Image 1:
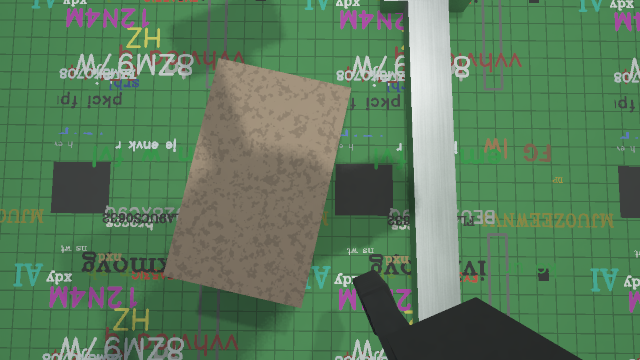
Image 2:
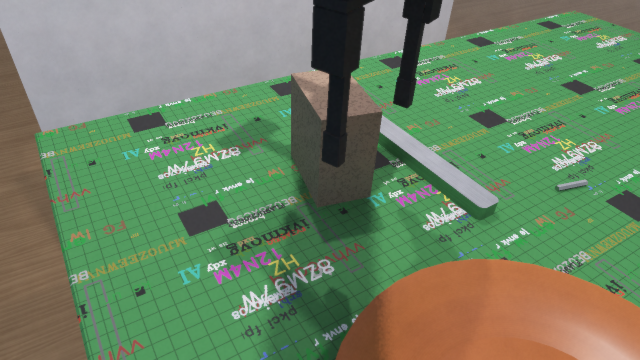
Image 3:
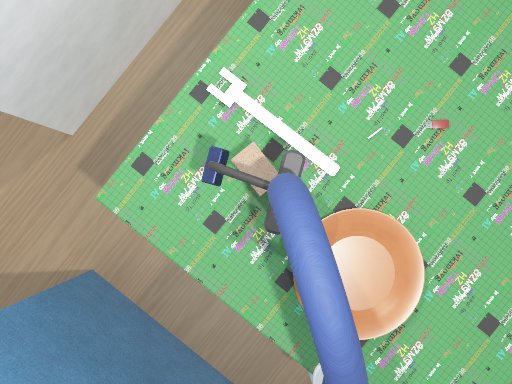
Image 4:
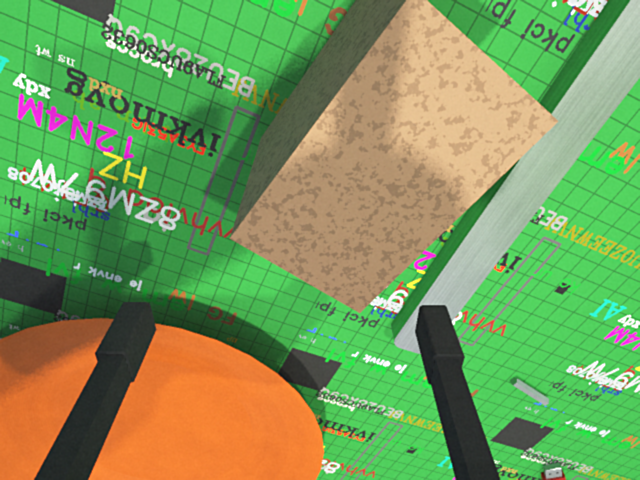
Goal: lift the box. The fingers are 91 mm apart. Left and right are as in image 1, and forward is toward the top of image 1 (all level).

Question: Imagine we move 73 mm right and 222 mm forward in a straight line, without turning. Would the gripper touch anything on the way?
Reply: Yes.
